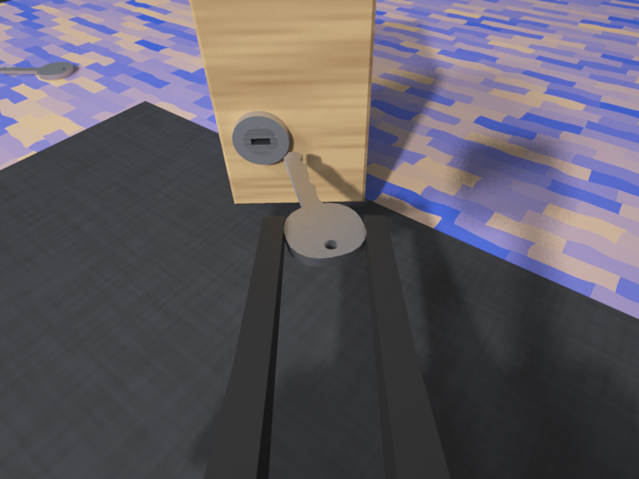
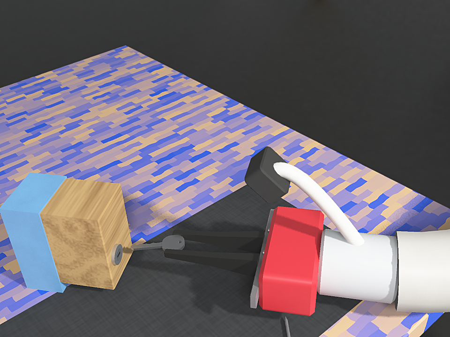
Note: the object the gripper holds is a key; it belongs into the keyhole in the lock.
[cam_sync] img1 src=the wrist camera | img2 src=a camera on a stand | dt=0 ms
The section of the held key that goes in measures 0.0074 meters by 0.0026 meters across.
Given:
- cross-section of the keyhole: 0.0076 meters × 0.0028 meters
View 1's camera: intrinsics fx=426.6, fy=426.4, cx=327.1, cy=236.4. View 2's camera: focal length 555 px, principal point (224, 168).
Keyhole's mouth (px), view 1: (260, 141)
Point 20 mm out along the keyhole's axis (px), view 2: (136, 256)
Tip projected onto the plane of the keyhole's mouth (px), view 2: (123, 246)
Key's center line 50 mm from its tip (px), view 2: (177, 243)
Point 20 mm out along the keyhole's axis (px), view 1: (255, 172)
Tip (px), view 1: (292, 154)
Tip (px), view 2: (130, 247)
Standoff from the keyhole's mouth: 0.90 cm
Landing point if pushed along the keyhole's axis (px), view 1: (293, 141)
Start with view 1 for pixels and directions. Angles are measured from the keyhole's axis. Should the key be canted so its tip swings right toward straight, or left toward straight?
Right
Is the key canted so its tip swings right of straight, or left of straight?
Left
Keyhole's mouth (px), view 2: (118, 254)
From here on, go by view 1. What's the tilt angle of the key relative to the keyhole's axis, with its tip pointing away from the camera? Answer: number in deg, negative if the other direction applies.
5
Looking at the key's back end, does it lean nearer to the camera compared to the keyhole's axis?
Yes
